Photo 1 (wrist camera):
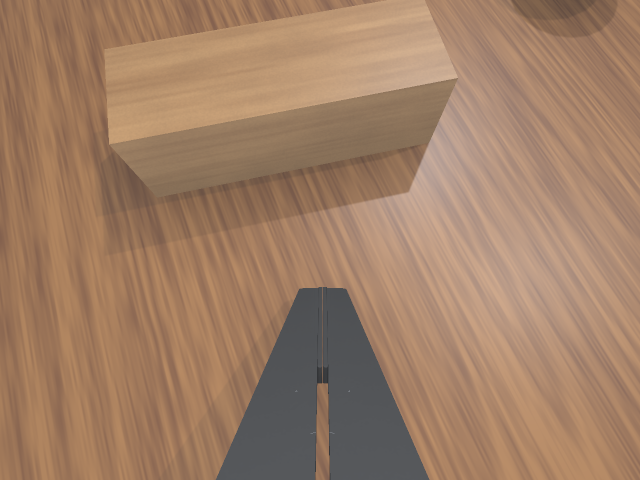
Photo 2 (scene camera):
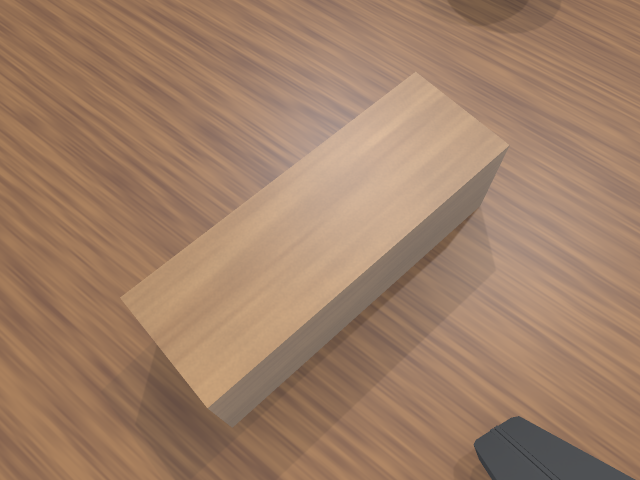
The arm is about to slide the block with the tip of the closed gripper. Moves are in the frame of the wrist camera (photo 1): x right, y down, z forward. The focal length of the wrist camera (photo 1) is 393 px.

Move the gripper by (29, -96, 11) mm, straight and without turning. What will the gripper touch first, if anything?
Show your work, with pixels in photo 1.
Path of the gripper's tip: (322, 293) to (398, 41)
Height above the table: 8 mm to 30 mm
After 64 mm, a finger hits the block at (355, 124).
Answer: The block
